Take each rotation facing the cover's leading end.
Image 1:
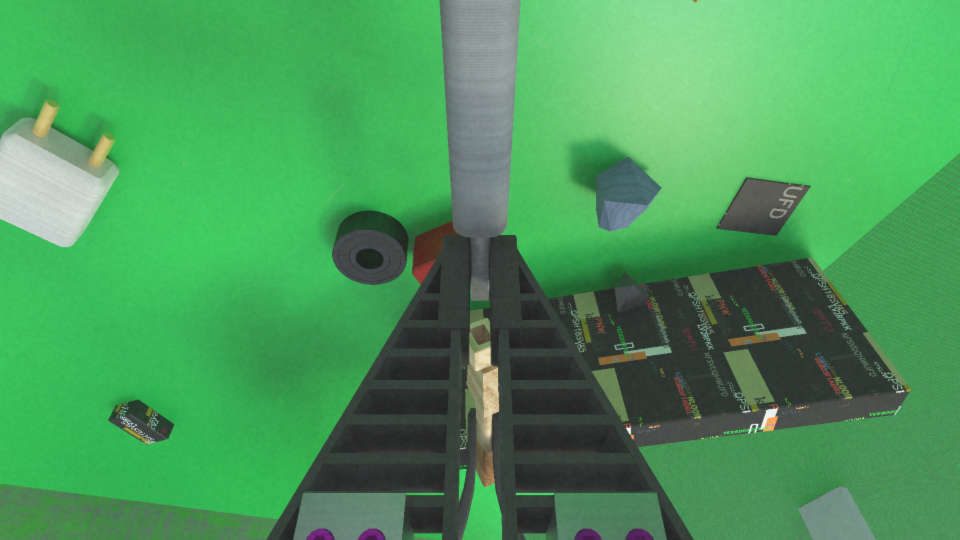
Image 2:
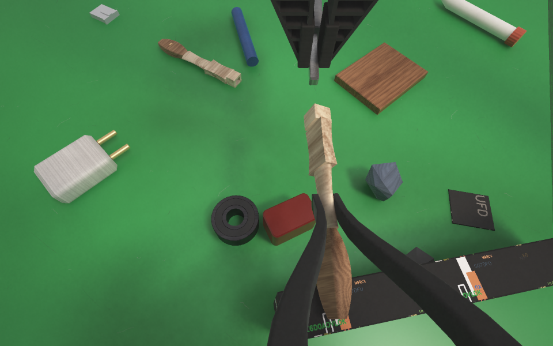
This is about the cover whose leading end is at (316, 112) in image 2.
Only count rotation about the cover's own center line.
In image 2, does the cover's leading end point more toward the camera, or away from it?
Away

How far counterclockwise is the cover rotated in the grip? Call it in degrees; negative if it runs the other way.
+25

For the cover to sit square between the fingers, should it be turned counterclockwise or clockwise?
Clockwise
